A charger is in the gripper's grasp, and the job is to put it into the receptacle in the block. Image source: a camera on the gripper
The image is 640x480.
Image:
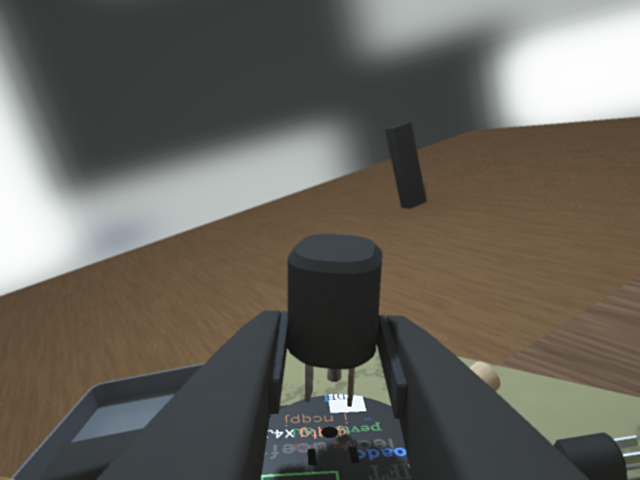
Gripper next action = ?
Turn the charger 13° anticlockwise, as seen from its rear end. Move the charger 6.0 mm toward the viewer. Then slide it straight in.
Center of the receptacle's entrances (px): [331, 444]
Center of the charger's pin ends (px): [331, 389]
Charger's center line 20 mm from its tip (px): [333, 331]
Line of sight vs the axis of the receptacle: 52°
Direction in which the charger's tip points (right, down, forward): [-0.02, 0.95, 0.30]
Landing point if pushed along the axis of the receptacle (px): [331, 432]
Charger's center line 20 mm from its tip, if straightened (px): [331, 330]
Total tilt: 2°
